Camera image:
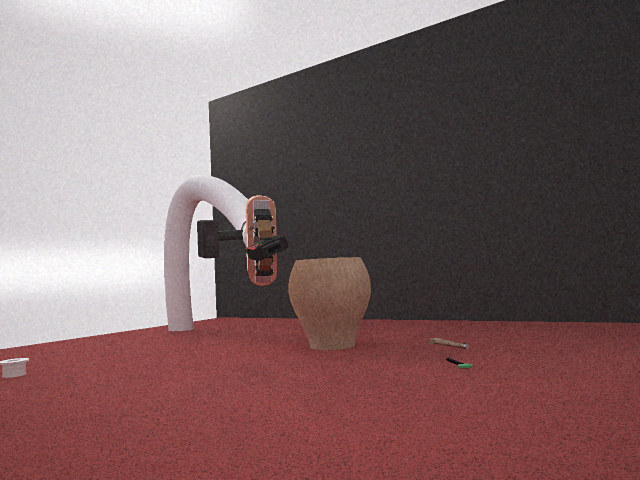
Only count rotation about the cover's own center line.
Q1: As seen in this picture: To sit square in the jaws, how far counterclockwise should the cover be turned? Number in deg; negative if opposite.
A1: -19

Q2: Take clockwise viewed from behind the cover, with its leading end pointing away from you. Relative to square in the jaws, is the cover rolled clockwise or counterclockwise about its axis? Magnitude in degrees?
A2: Clockwise, 19 degrees

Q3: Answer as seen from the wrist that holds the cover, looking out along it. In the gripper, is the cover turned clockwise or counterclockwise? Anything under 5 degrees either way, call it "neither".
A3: Clockwise

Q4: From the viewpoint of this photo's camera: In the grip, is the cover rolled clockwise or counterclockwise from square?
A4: Counterclockwise
